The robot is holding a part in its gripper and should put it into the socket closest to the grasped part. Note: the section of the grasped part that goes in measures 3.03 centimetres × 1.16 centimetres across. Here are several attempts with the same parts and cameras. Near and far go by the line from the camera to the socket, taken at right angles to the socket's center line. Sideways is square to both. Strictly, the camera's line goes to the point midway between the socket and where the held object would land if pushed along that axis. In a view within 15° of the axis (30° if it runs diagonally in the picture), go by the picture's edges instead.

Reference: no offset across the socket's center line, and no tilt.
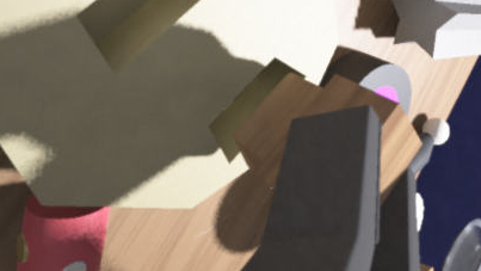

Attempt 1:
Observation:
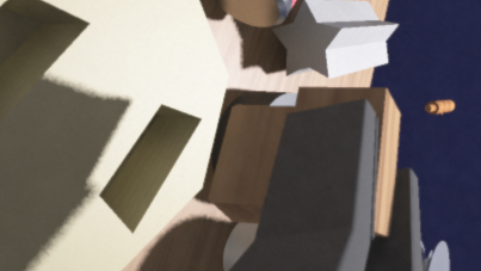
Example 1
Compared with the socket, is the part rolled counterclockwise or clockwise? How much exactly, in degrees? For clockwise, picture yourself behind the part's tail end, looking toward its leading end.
Counterclockwise, 13 degrees
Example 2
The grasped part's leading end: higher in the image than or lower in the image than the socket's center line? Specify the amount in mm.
Higher, 3.8 mm
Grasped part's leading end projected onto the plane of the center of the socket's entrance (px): (158, 145)
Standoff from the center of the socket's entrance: 26.7 mm

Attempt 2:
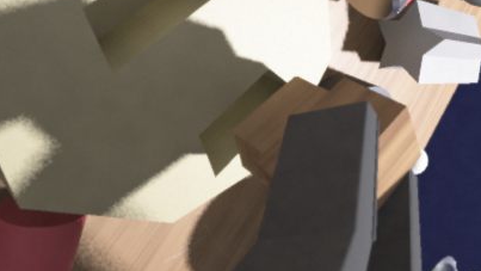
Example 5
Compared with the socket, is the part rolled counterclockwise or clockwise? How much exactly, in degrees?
Clockwise, 3 degrees
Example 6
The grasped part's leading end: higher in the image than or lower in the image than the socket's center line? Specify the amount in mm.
Higher, 3.8 mm
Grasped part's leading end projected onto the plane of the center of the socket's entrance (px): (257, 106)
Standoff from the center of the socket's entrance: 6.9 mm

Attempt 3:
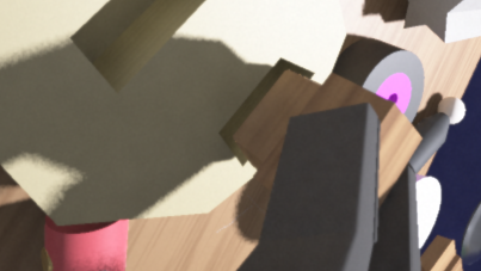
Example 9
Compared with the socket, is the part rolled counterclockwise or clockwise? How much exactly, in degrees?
0 degrees
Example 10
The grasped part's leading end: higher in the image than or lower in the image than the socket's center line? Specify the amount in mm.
Lower, 0.4 mm
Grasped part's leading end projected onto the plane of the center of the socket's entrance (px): (264, 106)
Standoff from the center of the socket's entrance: 3.4 mm

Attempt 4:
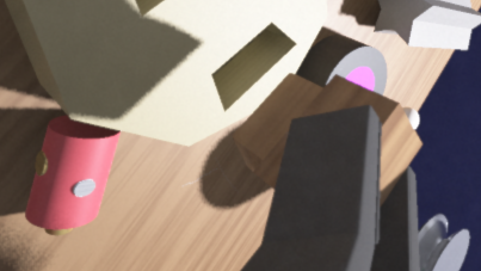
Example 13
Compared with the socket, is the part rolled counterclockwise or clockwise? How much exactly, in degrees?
Counterclockwise, 5 degrees
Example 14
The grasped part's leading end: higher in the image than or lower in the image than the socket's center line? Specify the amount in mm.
Lower, 10.7 mm
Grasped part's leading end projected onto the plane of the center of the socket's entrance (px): (220, 80)
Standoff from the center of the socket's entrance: 27.6 mm

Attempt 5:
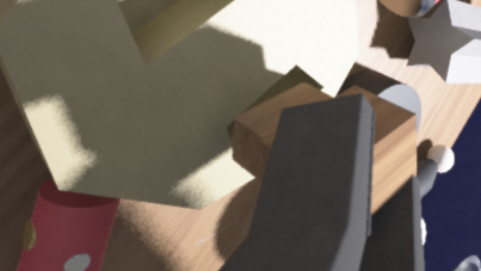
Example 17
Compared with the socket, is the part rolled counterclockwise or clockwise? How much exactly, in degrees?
Clockwise, 21 degrees
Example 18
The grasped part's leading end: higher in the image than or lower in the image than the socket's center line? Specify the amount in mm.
Lower, 1.3 mm
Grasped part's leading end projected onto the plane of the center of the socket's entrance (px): (266, 110)
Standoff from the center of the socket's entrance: 3.3 mm

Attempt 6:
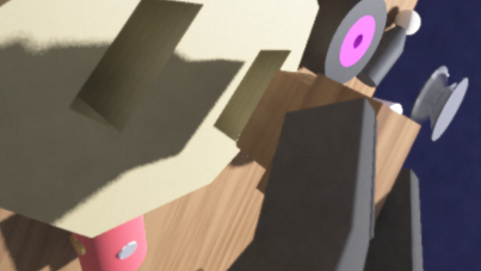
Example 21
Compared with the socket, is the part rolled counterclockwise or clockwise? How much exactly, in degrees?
Clockwise, 2 degrees
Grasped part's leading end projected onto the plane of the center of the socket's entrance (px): (237, 89)
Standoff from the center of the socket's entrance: 13.6 mm

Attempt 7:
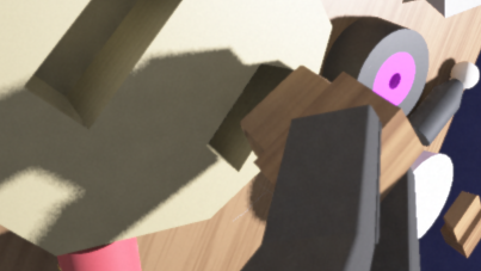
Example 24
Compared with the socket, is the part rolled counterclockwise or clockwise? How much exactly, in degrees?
Clockwise, 15 degrees
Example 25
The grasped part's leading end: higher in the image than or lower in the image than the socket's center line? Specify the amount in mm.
Higher, 6.6 mm
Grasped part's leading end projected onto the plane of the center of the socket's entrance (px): (273, 98)
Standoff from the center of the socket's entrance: 3.8 mm
